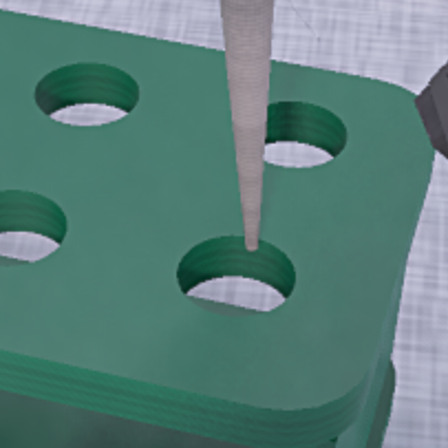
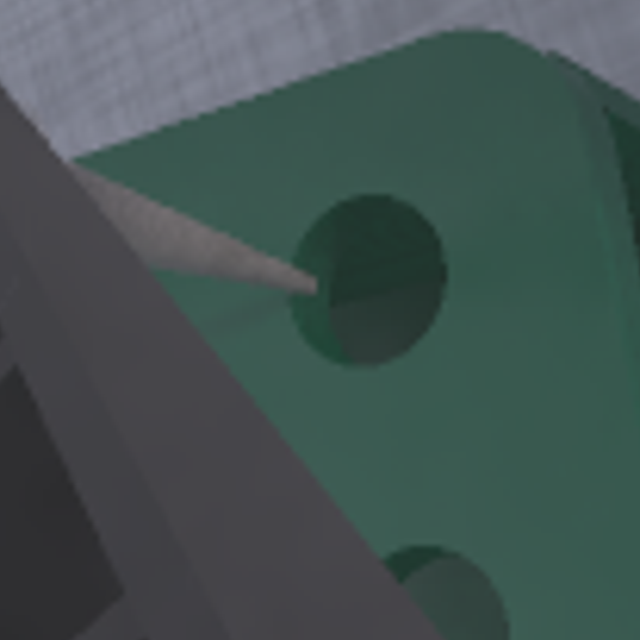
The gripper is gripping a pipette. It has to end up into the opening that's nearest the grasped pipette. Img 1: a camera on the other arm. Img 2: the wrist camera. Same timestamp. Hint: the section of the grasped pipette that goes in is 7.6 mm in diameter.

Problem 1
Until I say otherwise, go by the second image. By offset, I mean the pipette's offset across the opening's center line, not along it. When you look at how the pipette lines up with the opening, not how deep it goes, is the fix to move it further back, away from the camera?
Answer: No
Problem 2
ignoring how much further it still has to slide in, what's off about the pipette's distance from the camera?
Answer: it's too far
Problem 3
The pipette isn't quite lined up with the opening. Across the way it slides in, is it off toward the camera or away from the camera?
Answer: away
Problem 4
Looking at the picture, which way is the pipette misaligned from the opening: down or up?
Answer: Down
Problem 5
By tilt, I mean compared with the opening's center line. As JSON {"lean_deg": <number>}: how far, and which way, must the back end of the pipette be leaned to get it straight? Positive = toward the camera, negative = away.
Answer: {"lean_deg": -3}
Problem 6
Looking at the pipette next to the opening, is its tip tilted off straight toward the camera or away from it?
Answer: Its tip is tilted off away from the camera.
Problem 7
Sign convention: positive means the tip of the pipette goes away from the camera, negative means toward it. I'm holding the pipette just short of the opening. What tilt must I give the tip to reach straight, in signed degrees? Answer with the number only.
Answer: -3
